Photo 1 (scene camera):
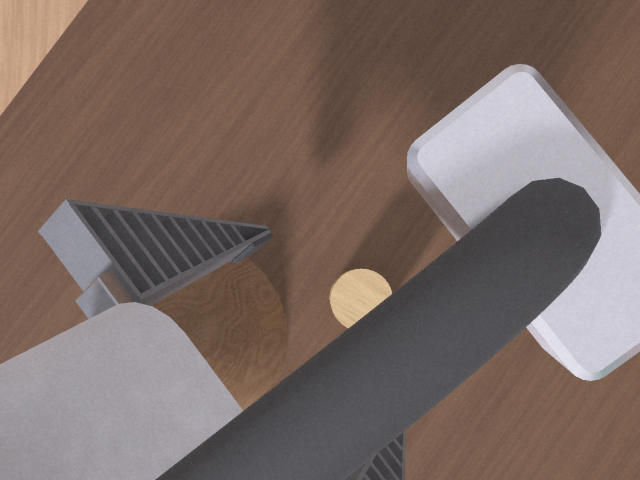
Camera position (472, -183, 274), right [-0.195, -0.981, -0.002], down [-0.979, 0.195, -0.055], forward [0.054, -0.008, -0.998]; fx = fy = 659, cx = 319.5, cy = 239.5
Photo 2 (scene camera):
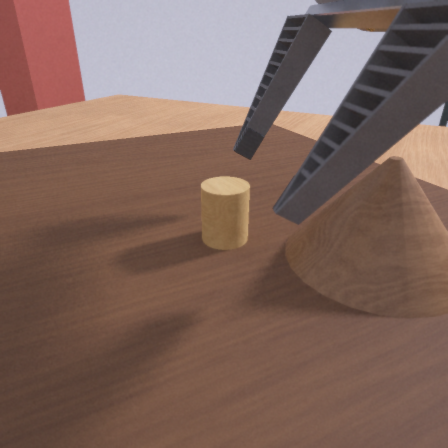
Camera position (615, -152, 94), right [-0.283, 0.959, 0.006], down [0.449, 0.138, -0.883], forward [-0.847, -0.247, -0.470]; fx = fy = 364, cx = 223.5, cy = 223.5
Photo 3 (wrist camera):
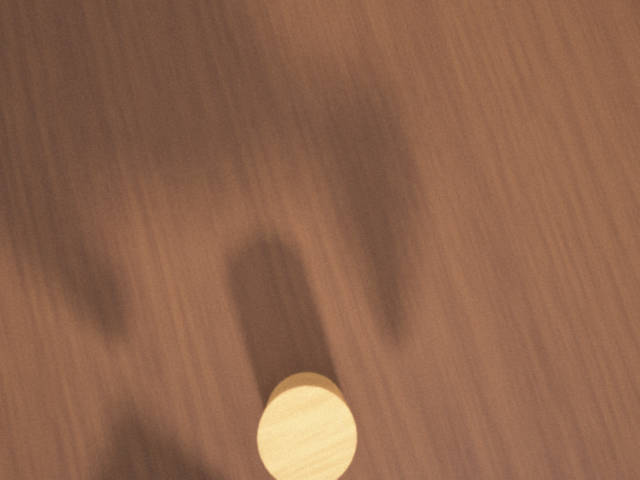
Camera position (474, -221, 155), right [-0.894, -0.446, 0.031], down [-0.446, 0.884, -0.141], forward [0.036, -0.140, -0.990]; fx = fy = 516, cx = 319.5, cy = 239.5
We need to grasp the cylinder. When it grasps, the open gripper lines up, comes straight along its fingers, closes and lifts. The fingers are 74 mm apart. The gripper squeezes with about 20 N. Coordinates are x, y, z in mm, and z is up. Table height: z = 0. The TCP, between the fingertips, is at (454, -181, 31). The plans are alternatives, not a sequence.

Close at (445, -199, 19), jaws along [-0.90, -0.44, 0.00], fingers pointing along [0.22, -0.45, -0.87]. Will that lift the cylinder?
Yes

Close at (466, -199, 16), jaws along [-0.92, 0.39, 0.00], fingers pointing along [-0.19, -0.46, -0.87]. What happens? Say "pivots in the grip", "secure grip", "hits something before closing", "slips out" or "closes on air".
secure grip

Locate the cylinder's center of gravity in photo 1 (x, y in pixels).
(359, 298)

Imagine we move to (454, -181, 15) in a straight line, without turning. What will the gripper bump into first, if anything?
Nothing

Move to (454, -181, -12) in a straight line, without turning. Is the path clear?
No.

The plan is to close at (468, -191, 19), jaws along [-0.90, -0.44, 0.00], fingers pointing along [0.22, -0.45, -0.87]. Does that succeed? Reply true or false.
true

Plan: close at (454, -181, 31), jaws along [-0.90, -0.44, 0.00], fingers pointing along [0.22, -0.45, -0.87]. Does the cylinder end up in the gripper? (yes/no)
no

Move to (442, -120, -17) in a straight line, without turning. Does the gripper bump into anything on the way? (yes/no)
yes

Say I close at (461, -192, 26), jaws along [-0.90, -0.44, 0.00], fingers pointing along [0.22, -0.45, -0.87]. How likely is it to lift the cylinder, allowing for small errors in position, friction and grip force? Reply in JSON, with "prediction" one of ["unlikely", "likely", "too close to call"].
{"prediction": "too close to call"}

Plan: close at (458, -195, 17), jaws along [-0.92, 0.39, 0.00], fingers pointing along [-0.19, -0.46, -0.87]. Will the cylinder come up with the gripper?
Yes

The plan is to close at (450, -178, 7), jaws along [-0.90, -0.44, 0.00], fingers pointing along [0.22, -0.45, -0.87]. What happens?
The fingers miss it, and close on air.

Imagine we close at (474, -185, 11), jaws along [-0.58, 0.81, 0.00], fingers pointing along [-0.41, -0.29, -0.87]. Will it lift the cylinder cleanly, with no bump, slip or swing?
No
